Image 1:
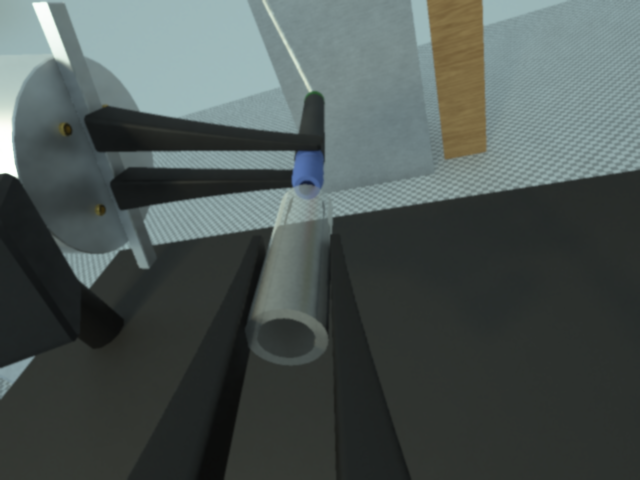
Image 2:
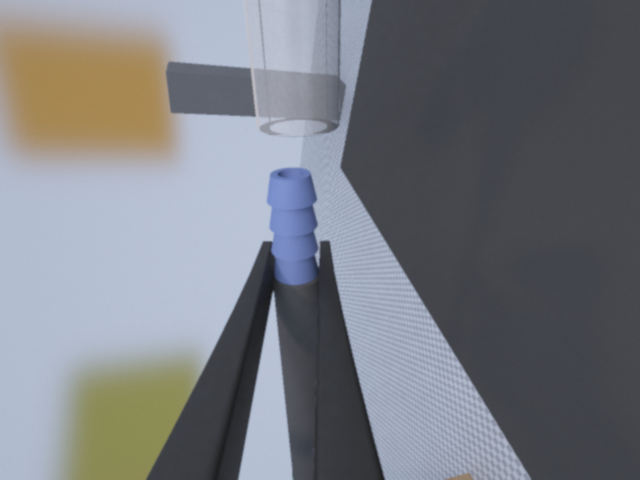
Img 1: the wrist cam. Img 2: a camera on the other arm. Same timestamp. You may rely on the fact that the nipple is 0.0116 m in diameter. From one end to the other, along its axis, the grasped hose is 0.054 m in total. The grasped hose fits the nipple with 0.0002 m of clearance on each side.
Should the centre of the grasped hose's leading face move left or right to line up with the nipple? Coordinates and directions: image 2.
left

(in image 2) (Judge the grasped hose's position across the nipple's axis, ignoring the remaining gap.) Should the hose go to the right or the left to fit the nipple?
It should go to the left.

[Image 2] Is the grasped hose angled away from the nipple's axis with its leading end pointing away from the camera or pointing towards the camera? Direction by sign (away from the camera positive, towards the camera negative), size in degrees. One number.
2

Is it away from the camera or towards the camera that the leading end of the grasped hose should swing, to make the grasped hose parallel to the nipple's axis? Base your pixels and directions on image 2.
towards

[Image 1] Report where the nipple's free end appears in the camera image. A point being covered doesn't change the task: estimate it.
[307, 187]

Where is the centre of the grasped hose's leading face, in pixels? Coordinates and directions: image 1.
[306, 207]

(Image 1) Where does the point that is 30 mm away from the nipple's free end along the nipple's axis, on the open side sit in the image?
[303, 235]

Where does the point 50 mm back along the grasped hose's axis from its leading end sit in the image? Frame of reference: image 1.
[288, 324]

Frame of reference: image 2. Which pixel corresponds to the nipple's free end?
[290, 173]

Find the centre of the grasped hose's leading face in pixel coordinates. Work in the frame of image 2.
[298, 126]

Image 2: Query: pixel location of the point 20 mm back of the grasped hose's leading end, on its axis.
[293, 11]

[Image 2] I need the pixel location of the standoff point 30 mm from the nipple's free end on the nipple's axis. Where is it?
[280, 12]

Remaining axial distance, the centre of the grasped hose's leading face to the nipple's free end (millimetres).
10 mm

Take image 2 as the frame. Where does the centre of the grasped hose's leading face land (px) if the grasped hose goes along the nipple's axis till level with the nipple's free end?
[300, 173]

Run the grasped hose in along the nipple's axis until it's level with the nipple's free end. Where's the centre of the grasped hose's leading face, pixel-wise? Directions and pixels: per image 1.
[307, 193]
